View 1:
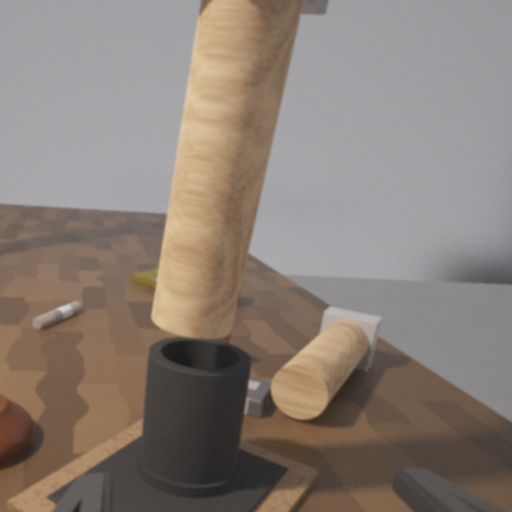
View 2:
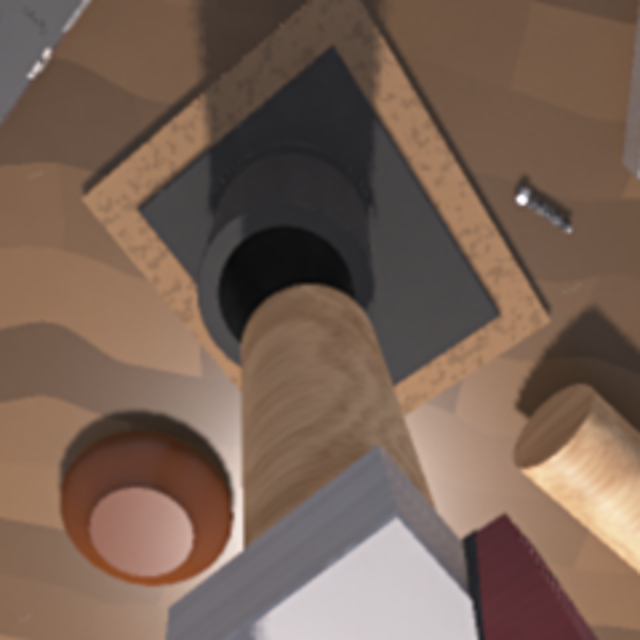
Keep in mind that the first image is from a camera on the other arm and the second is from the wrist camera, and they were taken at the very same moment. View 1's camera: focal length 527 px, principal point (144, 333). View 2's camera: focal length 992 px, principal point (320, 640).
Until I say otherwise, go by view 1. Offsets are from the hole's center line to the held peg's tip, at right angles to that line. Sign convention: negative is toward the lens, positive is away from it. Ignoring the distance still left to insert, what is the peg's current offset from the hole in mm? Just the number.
-8.6
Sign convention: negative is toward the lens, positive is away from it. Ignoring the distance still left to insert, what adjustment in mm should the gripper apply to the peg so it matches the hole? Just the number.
8.6
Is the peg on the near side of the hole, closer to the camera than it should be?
Yes
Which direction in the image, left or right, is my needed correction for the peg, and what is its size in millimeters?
Right, 4.7 mm
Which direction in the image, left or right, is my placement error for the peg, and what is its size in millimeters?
Left, 4.7 mm
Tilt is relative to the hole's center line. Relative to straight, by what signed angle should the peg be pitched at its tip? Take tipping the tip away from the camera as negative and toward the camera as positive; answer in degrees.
+2°
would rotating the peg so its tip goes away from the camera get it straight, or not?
no
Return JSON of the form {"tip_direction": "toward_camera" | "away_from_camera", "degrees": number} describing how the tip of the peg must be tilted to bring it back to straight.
{"tip_direction": "toward_camera", "degrees": 2}
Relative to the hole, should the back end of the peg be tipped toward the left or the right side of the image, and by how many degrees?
Toward the left side, 4 degrees
